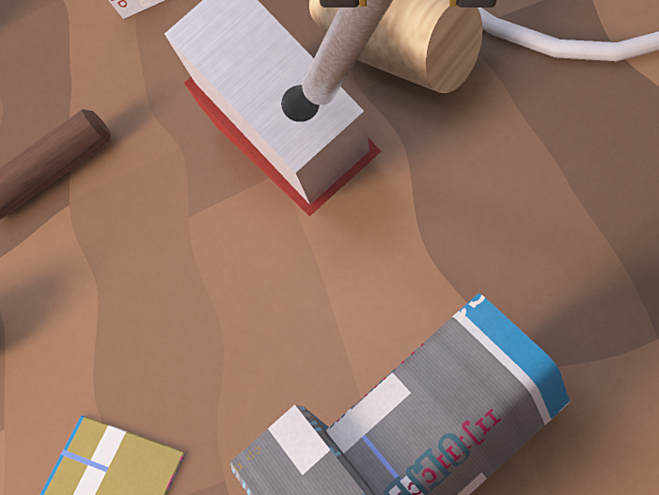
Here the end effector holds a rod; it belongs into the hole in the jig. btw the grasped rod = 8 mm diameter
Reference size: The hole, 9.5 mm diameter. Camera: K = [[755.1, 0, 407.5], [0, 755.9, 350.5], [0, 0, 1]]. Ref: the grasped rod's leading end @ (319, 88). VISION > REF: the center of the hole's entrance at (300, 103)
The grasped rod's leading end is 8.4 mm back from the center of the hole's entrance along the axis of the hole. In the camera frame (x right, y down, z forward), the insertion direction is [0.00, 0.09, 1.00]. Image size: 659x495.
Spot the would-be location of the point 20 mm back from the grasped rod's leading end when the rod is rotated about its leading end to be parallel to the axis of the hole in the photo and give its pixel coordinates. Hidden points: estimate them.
(307, 47)
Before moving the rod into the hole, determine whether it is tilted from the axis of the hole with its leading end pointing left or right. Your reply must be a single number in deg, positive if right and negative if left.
-19.3
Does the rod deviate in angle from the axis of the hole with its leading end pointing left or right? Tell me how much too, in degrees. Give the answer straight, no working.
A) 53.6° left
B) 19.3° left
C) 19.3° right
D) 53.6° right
B
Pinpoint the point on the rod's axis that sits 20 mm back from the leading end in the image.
(340, 48)
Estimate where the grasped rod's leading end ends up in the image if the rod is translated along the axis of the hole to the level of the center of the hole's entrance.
(323, 103)
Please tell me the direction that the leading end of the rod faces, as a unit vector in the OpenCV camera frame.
[-0.34, 0.10, 0.94]
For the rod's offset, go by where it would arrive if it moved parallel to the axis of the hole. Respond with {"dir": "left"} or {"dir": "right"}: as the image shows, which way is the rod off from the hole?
{"dir": "right"}
